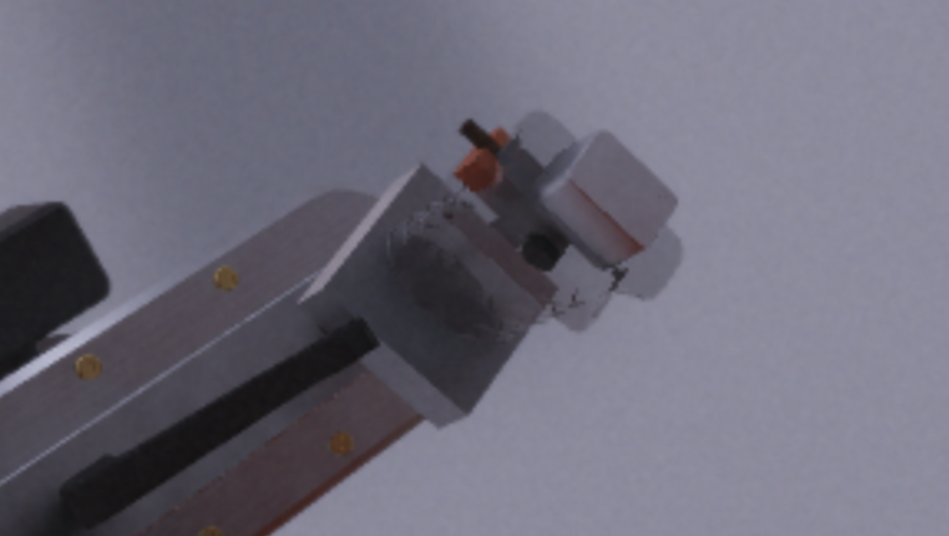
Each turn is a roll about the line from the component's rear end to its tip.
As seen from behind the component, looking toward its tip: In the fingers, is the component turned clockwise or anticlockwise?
Clockwise
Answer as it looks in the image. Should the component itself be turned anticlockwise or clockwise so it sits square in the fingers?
Clockwise
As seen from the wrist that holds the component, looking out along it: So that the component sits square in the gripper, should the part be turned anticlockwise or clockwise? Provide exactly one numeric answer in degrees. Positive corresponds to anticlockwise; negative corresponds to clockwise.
15.9
